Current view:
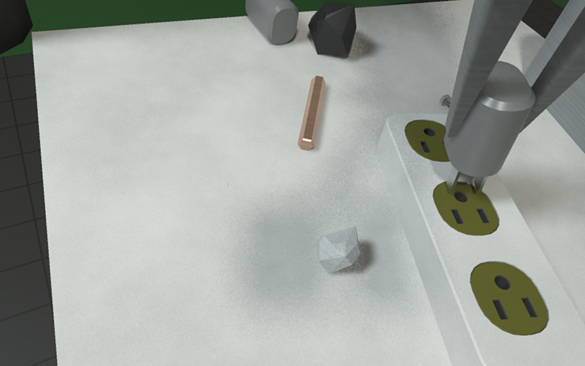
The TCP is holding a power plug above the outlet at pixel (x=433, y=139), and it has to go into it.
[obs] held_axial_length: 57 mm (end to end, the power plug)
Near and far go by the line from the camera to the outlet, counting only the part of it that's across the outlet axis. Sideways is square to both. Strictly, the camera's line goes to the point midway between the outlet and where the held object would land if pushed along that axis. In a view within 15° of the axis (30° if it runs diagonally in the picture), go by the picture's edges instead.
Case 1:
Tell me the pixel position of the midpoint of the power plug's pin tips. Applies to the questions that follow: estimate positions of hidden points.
(460, 179)
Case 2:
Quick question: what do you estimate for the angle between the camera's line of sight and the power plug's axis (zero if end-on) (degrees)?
44°
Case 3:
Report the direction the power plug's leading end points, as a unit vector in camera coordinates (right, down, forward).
[0.02, 0.64, 0.76]
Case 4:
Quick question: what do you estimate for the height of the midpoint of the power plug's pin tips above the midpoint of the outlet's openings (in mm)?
3 mm
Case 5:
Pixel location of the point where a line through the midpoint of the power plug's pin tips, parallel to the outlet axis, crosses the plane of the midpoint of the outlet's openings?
(457, 183)
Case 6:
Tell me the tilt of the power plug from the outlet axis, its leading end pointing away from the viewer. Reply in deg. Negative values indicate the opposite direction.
6
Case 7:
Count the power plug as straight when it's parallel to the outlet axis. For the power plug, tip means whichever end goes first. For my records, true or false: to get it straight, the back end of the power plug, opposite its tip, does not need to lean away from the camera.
False
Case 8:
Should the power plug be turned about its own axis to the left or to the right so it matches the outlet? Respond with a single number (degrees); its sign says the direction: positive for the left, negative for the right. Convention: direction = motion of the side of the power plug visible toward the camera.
-7
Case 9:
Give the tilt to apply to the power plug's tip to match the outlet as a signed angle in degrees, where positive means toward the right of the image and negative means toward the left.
-7°
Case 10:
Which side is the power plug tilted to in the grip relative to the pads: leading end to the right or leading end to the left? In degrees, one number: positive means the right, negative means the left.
1
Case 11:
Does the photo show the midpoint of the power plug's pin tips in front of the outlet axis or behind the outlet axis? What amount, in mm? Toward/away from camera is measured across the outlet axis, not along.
in front, 22 mm
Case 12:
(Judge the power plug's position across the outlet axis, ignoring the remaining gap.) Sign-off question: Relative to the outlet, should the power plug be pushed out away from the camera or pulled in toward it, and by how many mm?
Out away from the camera, 22 mm
